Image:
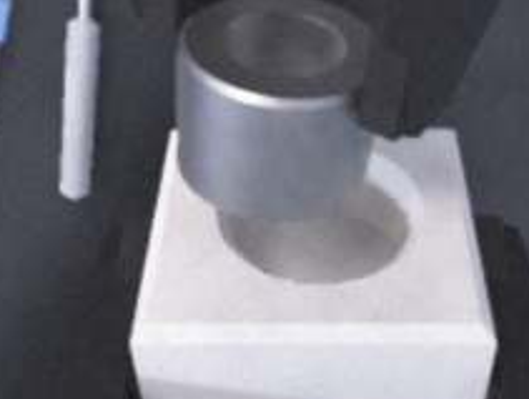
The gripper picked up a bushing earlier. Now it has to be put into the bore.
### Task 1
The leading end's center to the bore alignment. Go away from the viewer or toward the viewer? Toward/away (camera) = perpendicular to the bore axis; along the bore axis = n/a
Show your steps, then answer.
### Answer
Leading end at [272, 157], bore at [320, 206]
Gap along the axis ≈ 9.1 mm
Pushed straight in, it lands at [274, 201]
Its miss has a component of 5.7 px away from the viewer
Scale that way ≈ 4.31 px/mm
Offset = 5.7 / 4.31 = 1.3 mm
So: toward

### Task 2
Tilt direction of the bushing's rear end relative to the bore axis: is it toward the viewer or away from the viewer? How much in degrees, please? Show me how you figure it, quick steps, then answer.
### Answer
If it were straight, the bushing would be seen about 50° from end-on
It's seen about 51° from end-on
Its rear end leans 51 - 50 = 1° away from the viewer, so its leading end points toward the viewer
So: 1° away

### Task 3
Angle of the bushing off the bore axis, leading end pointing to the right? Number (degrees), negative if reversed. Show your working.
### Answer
Leading end at [272, 157]
20 mm back along its center line: [284, 42]
If it were straight, that would be at [267, 43]
The difference has a component of 16.8 px to the right
At about 7.38 px/mm, that's 16.8 / 7.38 = 2.3 mm
Its rear end leans asin(2.3 / 20) = 7° that way, so its leading end points to the left
So: -7

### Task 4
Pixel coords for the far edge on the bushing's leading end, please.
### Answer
[273, 102]

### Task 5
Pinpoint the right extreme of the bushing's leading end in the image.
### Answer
[366, 164]

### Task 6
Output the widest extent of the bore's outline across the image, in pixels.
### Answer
185

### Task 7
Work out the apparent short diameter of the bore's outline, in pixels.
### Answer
126

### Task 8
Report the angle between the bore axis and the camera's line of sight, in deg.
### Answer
47

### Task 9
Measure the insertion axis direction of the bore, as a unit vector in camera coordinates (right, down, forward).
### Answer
[0.00, 0.74, 0.67]

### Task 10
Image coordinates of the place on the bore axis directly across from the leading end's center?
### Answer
[320, 162]
